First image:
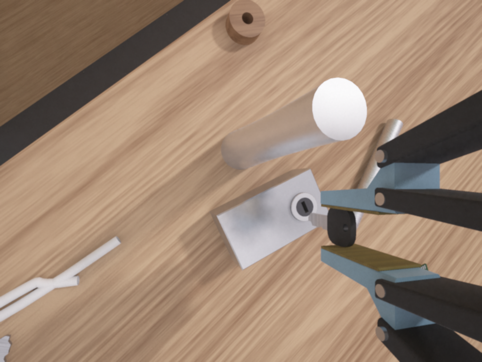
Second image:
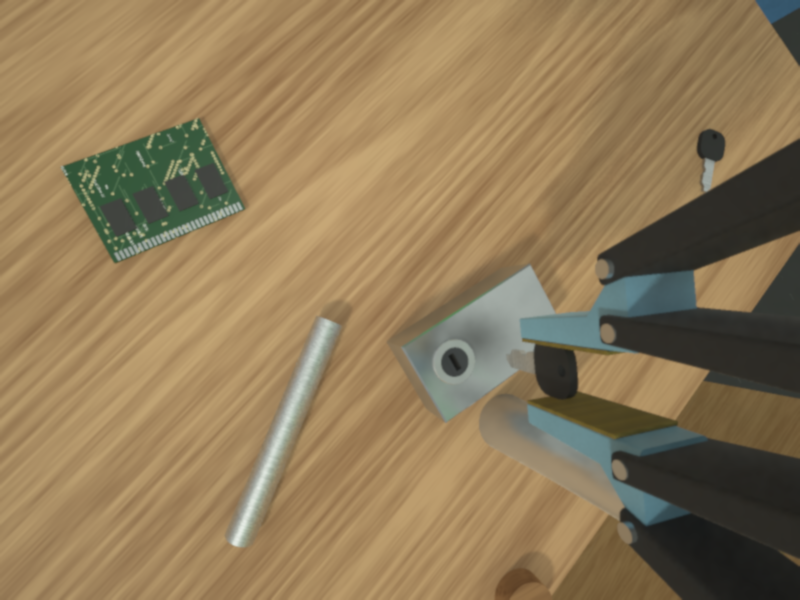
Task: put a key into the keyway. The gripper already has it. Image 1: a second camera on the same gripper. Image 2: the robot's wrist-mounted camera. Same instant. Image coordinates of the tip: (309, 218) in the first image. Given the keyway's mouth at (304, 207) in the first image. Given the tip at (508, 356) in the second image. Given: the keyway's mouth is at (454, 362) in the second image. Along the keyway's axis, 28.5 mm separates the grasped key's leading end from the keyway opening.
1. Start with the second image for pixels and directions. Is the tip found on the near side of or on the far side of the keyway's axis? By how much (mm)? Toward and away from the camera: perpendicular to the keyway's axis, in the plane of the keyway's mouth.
Far side, 9.4 mm

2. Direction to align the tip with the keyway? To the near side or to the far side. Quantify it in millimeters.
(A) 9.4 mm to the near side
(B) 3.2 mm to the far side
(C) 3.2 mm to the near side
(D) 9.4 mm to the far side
A

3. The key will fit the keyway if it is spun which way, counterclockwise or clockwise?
counterclockwise

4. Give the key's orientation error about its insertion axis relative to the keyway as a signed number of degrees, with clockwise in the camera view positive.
25°

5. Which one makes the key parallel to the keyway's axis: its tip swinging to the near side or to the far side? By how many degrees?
0°

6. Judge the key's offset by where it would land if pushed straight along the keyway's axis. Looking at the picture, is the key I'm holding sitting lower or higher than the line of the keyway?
higher
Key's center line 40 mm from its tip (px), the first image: (352, 228)
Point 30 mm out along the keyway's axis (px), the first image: (328, 211)
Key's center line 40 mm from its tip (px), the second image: (572, 372)
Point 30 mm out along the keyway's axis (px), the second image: (484, 372)
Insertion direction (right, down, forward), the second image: [-0.26, 0.01, 0.96]
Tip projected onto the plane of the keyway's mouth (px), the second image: (477, 349)
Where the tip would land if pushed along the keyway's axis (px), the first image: (289, 213)
